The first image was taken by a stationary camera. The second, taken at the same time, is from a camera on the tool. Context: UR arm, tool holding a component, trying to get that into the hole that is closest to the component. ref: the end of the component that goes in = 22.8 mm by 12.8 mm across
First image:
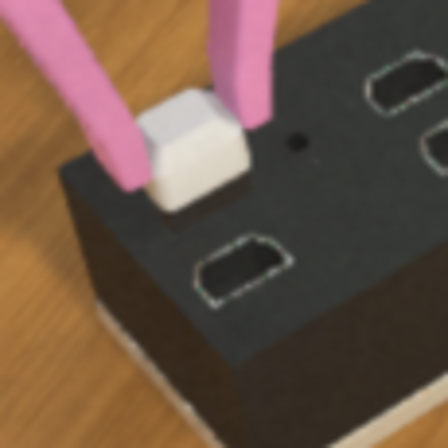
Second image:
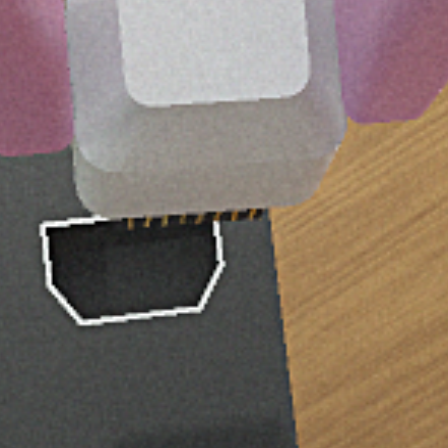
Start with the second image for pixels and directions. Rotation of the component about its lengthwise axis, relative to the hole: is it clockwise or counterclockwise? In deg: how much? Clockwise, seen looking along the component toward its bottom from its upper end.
clockwise, 2°

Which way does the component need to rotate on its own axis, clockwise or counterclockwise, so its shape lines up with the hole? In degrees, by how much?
counterclockwise, 2°

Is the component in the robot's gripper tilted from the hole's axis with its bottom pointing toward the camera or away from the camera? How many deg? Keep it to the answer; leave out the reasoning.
0°

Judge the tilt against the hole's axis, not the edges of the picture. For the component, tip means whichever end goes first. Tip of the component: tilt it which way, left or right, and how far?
3° to the right

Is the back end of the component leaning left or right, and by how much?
Right, 3°

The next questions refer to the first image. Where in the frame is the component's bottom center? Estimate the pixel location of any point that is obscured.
(201, 197)

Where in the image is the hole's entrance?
(238, 267)

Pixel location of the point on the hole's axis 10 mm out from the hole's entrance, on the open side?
(233, 243)

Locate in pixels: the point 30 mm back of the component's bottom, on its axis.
(177, 120)

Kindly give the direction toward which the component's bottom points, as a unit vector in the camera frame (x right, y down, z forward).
[0.00, 0.54, 0.84]

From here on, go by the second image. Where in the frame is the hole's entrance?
(134, 265)

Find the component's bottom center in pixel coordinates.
(184, 168)

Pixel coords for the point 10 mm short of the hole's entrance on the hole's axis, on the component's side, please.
(134, 242)

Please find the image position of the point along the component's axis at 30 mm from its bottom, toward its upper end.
(212, 38)

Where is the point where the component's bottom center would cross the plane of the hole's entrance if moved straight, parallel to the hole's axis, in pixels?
(175, 258)

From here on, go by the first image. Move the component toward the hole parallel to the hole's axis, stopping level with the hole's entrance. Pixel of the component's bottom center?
(220, 278)

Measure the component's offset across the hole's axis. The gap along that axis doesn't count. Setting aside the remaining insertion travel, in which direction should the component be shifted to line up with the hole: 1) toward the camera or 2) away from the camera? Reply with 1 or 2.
2
